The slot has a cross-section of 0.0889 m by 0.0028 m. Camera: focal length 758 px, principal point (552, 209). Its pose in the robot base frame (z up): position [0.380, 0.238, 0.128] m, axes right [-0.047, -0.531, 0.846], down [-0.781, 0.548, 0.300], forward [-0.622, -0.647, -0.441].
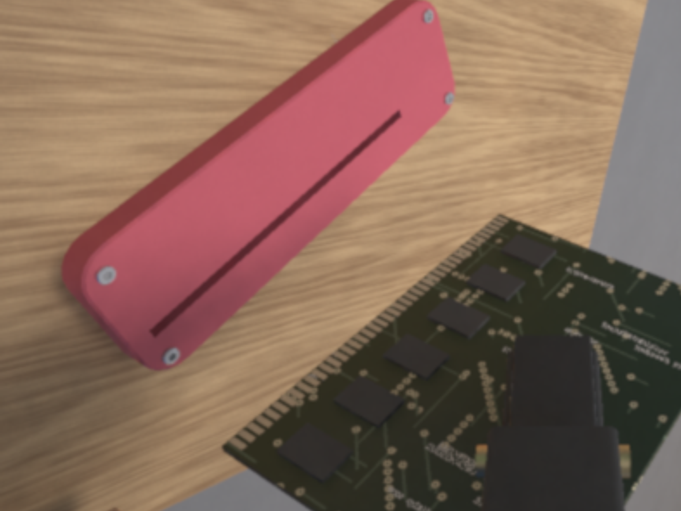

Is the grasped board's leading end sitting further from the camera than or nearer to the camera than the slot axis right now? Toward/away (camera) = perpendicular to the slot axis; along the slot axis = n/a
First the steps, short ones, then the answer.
Leading end at (385, 311), slot at (292, 209)
Gap along the axis ≈ 45.0 mm
Pushed straight in, it lands at (250, 246)
Its miss has a component of 19.7 px nearer to the camera
Scale that way ≈ 2.89 px/mm
Offset = 19.7 / 2.89 = 6.8 mm
So: Nearer
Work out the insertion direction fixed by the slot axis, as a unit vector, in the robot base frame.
[0.00, 0.00, -1.00]
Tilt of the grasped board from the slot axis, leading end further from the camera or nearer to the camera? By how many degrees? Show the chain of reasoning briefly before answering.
Leading end at (385, 311)
50 mm back along its center line: (579, 406)
If it were straight, that would be at (578, 403)
The difference has a component of 2.0 px further from the camera
At about 1.69 px/mm, that's 2.0 / 1.69 = 1.2 mm
Its rear end leans asin(1.2 / 50) = 1° that way, so its leading end points nearer to the camera
So: Nearer, 1°
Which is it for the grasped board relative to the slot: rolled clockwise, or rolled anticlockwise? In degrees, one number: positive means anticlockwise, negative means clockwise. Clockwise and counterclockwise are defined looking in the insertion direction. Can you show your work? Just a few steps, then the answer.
Across its leading end, its midline runs from (231, 440) to (494, 219)
Matched to the slot, that would run from (245, 466) to (491, 193)
So it's rolled about 12° clockwise
So: -12
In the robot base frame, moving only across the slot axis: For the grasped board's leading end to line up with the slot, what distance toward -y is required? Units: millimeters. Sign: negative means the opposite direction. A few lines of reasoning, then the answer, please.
Move toward the bottom of the picture ≈ -12.7 mm, along [-0.57, 0.82, 0.00]
Move further from the camera ≈ 6.8 mm, along [-0.82, -0.57, 0.00]
y: -12.7 × 0.82 + 6.8 × -0.57 = -14.3 mm
So: 14.3
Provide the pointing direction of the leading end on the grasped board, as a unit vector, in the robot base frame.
[0.03, 0.00, -1.00]
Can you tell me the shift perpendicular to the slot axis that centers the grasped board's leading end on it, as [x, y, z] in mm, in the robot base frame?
[1.7, -14.4, 0.0]
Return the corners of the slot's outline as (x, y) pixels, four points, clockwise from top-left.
(152, 327), (397, 110), (399, 118), (158, 334)
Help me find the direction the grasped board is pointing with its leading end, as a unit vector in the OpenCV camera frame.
[-0.85, -0.32, 0.42]
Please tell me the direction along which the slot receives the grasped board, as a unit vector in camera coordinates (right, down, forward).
[-0.85, -0.30, 0.44]
